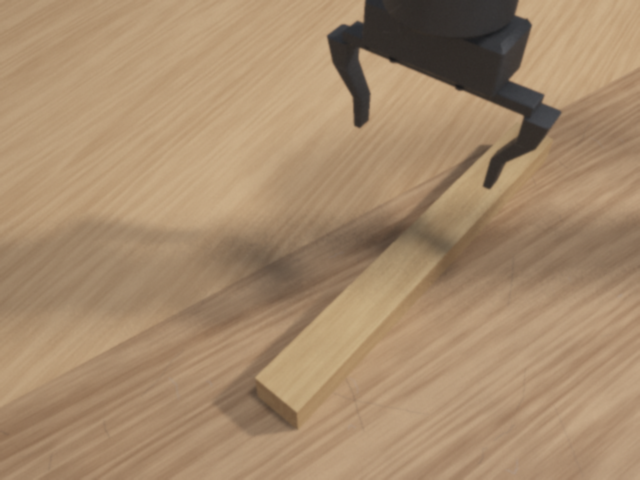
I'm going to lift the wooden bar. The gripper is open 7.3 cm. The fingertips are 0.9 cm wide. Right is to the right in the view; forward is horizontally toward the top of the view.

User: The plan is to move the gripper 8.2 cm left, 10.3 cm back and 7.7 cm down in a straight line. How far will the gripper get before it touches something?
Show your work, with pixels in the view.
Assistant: Path of the gripper's tip: [422, 151] to [263, 400]
Height above the table: 8.5 cm to 0.8 cm
Nothing is in the way.
Answer: All the way
